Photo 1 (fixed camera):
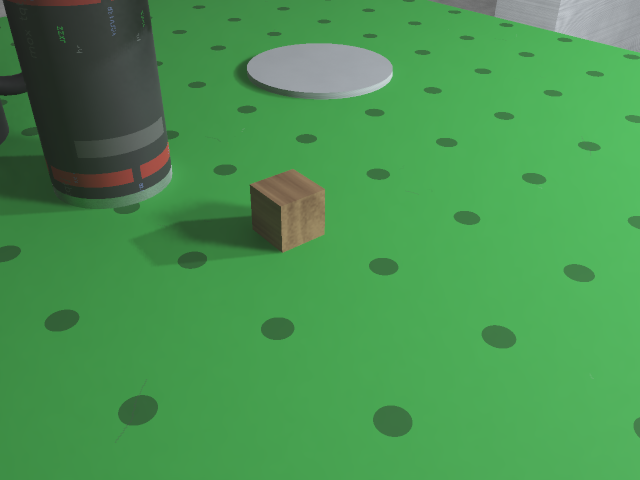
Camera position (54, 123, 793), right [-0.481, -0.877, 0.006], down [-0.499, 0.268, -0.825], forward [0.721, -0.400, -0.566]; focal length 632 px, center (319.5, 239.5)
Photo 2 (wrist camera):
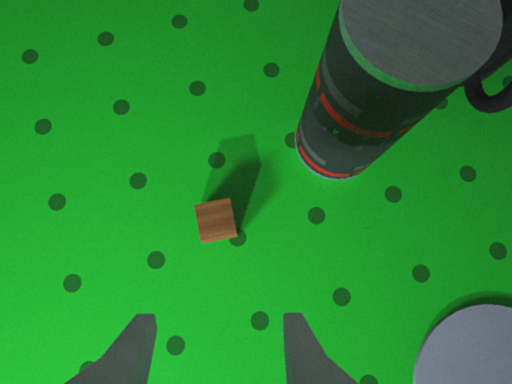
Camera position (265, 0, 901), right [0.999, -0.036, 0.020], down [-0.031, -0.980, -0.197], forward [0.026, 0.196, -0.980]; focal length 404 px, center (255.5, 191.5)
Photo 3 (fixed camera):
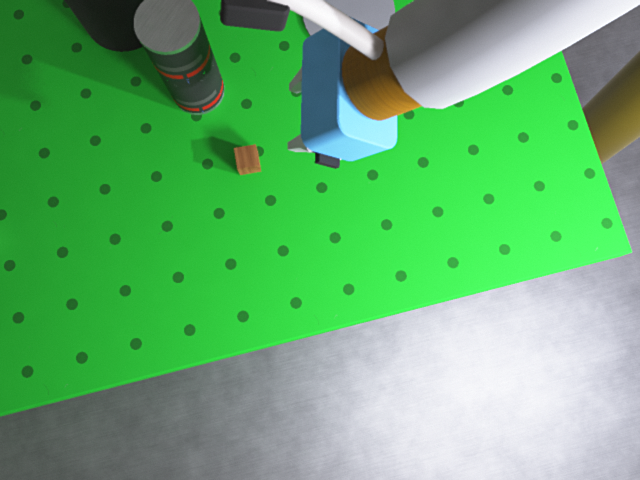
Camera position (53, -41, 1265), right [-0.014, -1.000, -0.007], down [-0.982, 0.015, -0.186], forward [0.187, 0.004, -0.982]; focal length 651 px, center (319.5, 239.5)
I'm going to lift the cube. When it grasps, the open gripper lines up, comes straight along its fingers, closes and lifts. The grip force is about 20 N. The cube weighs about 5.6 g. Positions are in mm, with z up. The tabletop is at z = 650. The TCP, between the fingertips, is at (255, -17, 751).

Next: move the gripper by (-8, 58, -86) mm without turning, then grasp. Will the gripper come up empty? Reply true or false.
false

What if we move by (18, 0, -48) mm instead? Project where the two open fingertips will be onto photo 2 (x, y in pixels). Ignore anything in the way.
(216, 308) and (311, 307)

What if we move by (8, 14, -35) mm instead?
(191, 279) and (292, 279)

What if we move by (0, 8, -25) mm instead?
(169, 294) and (276, 293)

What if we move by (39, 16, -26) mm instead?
(262, 272) and (366, 272)

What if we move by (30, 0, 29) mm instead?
(240, 329) and (395, 328)

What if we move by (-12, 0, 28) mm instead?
(92, 335) and (249, 334)

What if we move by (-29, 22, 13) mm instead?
(62, 260) and (197, 259)
